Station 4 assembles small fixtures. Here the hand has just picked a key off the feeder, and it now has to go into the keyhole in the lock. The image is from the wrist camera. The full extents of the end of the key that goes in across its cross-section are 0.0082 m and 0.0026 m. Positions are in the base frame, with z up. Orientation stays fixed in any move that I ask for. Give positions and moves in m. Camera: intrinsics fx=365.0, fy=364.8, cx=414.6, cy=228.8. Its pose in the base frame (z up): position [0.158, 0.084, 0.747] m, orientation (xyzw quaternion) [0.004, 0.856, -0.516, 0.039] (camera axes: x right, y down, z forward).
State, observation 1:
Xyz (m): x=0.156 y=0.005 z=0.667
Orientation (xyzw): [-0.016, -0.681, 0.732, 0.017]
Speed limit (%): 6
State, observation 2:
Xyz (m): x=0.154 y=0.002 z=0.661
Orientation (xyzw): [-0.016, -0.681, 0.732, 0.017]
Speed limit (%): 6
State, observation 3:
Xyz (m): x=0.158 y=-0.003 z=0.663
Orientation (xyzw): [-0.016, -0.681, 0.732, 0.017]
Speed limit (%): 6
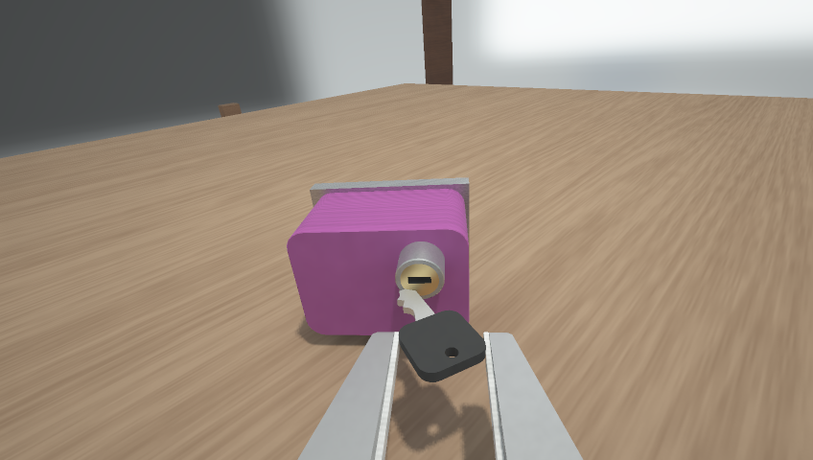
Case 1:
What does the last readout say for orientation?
[-0.016, -0.681, 0.732, 0.017]
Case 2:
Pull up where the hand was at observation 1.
x=0.156 y=0.005 z=0.667
